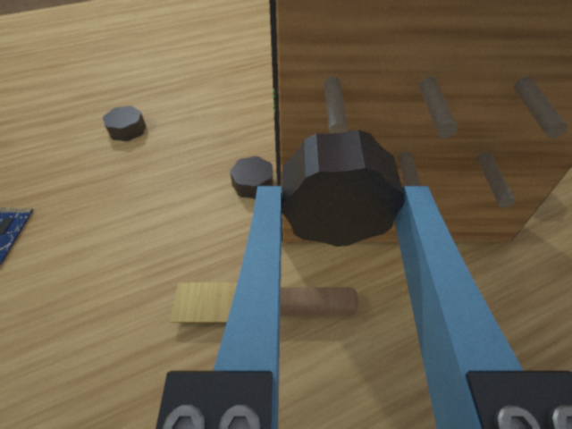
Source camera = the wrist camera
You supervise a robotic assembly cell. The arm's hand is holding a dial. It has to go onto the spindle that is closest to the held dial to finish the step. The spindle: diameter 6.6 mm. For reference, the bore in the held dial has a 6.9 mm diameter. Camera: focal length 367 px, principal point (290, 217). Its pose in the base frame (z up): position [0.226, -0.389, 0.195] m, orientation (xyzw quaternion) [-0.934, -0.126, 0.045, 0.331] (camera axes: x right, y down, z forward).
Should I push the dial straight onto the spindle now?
No. Shift the dial 1.9 mm right and 10.6 mm farther from the camera. Then guide it straight on.

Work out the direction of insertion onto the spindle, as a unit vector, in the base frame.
[-0.27, 0.96, 0.00]

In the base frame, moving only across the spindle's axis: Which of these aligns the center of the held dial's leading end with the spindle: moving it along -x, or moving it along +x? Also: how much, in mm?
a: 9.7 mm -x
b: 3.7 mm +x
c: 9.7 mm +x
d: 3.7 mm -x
b

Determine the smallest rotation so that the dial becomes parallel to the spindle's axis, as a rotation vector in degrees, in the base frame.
[0, 0, 0]

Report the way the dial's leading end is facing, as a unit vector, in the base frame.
[-0.27, 0.96, 0.00]

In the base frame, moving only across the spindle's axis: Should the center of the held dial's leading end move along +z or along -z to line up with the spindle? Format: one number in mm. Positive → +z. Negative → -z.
-10.0

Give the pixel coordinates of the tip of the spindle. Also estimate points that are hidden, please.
(338, 130)

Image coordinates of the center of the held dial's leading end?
(337, 173)

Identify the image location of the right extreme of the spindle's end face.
(348, 129)

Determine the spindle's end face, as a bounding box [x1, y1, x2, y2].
[329, 123, 348, 138]

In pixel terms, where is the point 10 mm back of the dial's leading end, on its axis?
(340, 200)

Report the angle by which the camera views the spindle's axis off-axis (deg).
38

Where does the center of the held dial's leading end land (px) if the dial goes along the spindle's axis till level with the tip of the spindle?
(330, 106)

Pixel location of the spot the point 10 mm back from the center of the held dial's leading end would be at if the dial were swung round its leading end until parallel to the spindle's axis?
(340, 200)
